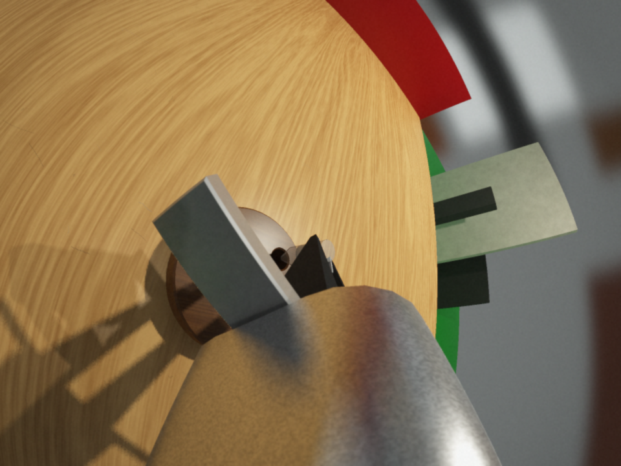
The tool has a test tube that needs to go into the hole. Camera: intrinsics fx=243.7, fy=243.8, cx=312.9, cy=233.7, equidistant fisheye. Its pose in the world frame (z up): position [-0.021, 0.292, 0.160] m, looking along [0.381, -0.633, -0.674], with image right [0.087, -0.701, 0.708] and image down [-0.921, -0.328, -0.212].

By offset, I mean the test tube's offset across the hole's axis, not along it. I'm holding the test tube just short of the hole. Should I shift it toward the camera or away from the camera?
I should shift it toward the camera.
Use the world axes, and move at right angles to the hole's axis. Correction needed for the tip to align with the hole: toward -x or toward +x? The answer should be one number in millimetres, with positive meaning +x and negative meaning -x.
-1.1
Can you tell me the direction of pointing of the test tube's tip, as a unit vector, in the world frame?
[0.03, 0.04, -1.00]
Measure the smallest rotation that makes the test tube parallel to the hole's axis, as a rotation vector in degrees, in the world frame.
[-2, 2, 0]
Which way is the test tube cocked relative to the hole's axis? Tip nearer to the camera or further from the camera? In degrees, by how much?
1° nearer
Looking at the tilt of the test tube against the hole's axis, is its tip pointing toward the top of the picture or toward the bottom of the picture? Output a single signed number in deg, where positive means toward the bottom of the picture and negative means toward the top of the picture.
-2
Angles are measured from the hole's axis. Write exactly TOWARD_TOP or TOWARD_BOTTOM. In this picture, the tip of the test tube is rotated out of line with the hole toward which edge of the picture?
TOWARD_TOP
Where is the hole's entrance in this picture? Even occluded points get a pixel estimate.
(280, 259)
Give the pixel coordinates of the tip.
(282, 258)
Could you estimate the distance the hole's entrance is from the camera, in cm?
17.7 cm
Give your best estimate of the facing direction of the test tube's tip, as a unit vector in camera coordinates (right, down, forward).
[-0.73, 0.18, 0.66]
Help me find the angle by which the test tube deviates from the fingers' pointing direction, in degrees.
55
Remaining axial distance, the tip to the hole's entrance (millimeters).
0.2 mm
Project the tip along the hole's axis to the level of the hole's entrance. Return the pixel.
(282, 258)
